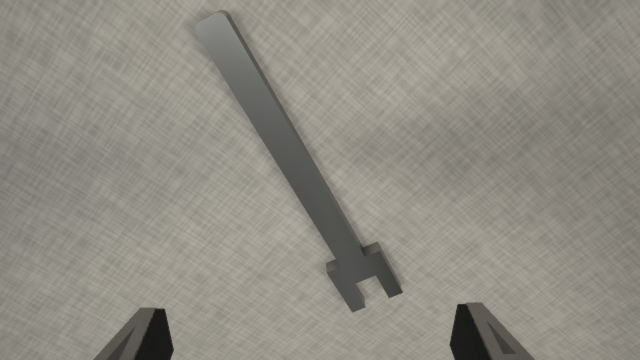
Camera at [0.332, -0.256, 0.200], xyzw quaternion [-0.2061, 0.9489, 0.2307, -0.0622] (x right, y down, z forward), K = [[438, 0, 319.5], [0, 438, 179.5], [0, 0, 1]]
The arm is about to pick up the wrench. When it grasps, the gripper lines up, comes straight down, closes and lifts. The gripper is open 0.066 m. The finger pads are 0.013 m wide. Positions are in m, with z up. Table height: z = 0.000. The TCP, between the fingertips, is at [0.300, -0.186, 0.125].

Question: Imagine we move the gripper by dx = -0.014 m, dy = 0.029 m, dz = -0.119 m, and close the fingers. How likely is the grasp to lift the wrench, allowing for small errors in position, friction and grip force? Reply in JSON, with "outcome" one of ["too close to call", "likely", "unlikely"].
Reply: {"outcome": "too close to call"}
